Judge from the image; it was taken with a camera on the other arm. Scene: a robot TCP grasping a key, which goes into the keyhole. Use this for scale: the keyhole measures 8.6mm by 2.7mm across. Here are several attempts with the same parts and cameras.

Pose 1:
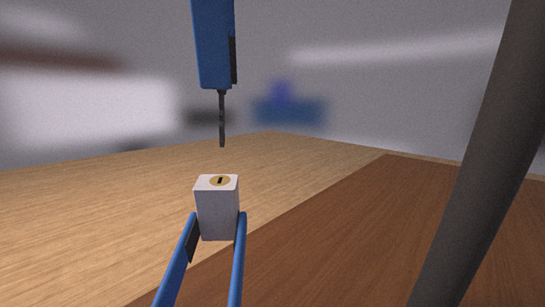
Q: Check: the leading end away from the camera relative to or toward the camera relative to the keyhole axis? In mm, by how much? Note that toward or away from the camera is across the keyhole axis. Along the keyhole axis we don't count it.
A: away, 3 mm
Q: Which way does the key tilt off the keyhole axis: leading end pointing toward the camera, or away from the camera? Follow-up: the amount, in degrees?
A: toward, 19 degrees
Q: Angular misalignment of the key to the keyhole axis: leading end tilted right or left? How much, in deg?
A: left, 4 degrees
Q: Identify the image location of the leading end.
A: (222, 147)
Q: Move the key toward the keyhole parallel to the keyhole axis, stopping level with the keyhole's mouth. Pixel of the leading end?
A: (224, 177)

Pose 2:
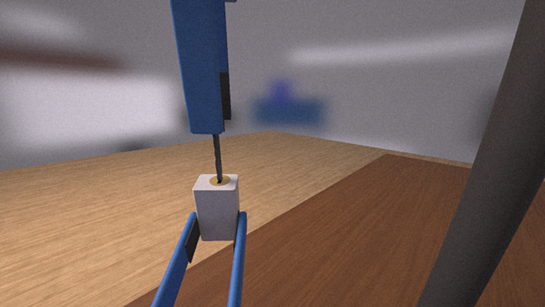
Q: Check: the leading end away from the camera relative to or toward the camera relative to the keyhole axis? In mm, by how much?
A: 0 mm
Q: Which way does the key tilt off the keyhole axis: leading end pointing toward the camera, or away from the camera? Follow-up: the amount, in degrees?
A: 0 degrees
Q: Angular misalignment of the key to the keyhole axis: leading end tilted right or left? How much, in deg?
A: 0 degrees
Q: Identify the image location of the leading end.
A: (219, 179)
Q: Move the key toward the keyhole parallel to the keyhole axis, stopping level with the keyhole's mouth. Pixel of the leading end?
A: (220, 180)

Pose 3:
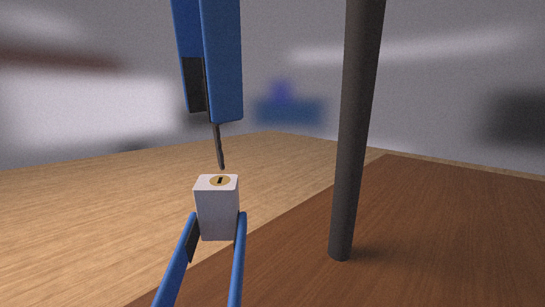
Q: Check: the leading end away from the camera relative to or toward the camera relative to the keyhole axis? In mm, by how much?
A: 0 mm
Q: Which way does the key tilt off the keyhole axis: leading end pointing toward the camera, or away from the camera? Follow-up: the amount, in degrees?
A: away, 8 degrees
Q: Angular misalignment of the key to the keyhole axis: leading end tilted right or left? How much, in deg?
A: right, 3 degrees
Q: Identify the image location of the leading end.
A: (222, 169)
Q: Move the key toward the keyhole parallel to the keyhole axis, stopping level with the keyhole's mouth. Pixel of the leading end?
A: (223, 179)

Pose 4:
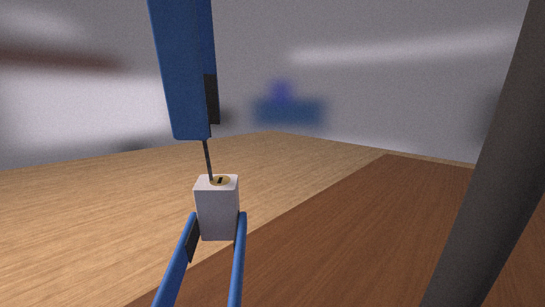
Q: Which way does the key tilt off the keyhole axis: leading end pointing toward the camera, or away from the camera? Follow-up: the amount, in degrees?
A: away, 10 degrees
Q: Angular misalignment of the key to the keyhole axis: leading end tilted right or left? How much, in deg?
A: right, 2 degrees
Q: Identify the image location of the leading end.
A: (211, 179)
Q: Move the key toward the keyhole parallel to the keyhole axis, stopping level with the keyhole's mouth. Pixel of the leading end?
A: (211, 180)

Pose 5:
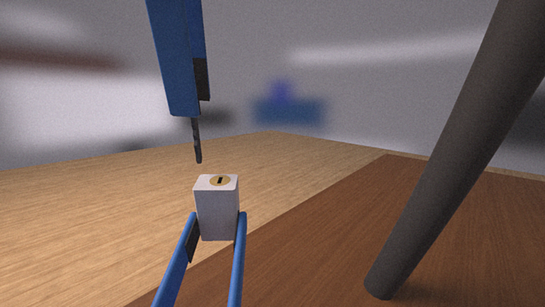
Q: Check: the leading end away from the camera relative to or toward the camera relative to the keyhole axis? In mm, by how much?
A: away, 14 mm
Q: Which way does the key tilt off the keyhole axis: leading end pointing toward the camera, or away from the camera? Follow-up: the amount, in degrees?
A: toward, 15 degrees
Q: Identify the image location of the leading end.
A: (199, 163)
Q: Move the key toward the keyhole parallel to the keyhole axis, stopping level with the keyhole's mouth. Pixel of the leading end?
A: (200, 172)

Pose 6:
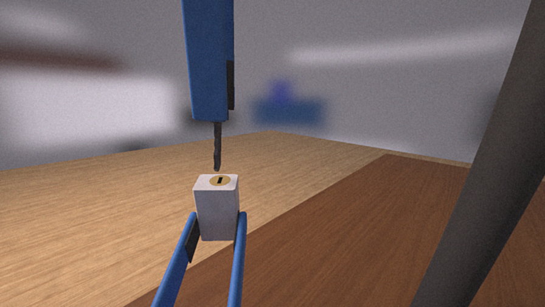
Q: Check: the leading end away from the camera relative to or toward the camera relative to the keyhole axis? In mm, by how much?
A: 0 mm
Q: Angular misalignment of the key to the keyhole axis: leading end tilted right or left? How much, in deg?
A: left, 5 degrees
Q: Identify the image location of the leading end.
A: (217, 170)
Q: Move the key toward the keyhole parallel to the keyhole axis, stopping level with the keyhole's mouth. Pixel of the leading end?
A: (218, 180)

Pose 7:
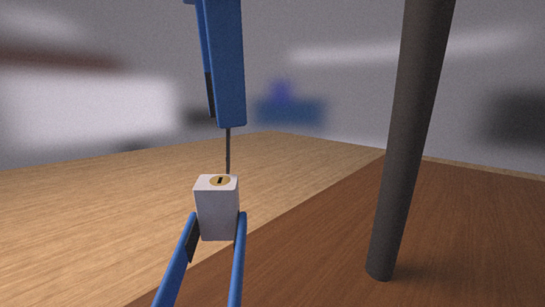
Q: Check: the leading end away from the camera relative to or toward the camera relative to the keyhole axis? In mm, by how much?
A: away, 8 mm
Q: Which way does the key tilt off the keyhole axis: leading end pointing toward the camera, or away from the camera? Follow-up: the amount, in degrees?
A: toward, 3 degrees
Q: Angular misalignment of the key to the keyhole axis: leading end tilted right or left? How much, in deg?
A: left, 4 degrees
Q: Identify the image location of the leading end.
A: (227, 173)
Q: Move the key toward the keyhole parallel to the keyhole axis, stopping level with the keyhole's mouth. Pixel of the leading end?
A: (227, 173)
